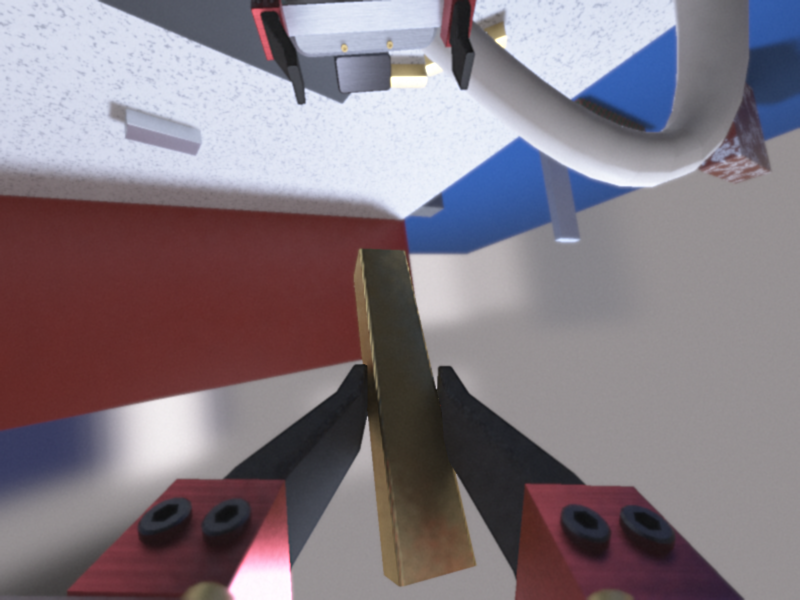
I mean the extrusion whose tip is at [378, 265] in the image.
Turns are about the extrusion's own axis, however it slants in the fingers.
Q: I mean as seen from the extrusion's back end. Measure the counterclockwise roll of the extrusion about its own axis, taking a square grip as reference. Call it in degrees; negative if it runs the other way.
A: -14
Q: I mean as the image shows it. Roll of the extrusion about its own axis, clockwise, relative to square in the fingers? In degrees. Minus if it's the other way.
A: 14
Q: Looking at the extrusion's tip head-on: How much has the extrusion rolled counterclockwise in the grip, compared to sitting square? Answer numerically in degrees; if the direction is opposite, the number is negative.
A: 14
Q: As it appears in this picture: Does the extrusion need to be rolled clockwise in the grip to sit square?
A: No
